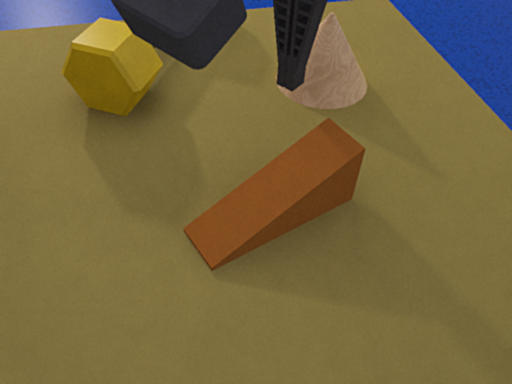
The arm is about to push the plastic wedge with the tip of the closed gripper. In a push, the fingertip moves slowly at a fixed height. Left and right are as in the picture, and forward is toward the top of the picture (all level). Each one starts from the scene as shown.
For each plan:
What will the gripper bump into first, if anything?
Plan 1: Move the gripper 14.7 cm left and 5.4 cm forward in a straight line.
The dumbbell
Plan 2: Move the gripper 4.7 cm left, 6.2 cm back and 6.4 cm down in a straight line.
The table
